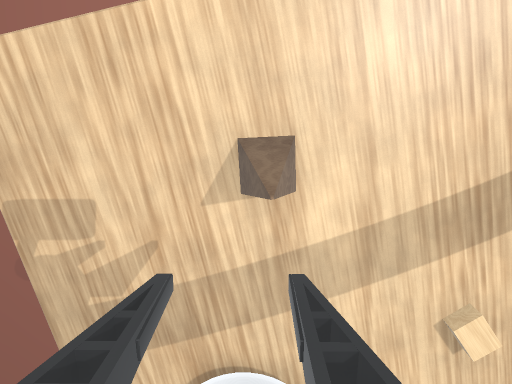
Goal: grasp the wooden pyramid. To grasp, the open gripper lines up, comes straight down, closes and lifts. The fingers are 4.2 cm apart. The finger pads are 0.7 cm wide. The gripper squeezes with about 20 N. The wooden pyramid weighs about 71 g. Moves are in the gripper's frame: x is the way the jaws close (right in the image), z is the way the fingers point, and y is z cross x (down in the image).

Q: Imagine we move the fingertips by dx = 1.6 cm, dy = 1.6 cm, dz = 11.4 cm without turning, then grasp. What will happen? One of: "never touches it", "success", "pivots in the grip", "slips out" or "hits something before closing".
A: never touches it

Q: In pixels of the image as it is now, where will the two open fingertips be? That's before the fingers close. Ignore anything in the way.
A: (236, 220) and (296, 220)
